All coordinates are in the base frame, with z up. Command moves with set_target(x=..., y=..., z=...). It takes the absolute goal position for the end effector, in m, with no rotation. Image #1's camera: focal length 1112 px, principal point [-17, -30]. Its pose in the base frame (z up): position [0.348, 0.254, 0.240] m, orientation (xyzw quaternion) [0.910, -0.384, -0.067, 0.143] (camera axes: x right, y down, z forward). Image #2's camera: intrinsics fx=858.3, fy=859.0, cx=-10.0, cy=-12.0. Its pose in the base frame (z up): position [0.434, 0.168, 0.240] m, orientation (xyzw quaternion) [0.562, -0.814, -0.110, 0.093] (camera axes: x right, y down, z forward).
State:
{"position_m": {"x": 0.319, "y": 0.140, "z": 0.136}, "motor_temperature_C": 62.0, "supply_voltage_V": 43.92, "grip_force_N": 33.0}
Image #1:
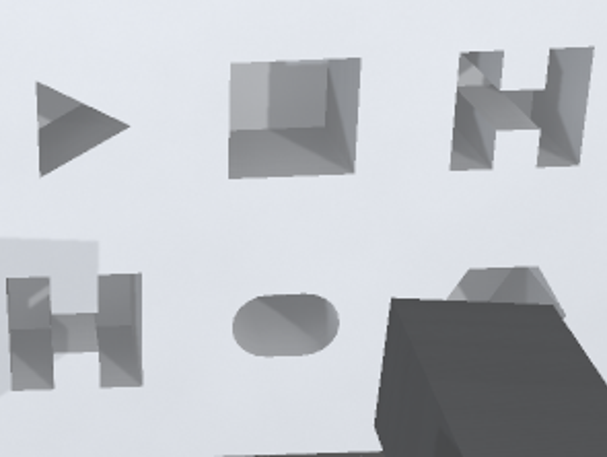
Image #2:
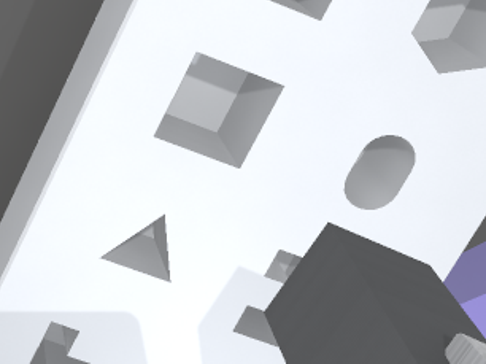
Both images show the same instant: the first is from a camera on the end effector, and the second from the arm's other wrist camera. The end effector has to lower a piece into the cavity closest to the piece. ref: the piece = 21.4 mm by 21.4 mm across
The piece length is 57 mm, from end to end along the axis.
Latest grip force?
33.0 N

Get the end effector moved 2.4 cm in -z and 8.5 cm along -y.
set_target(x=0.319, y=0.055, z=0.112)

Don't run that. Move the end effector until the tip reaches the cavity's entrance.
set_target(x=0.316, y=0.140, z=0.054)
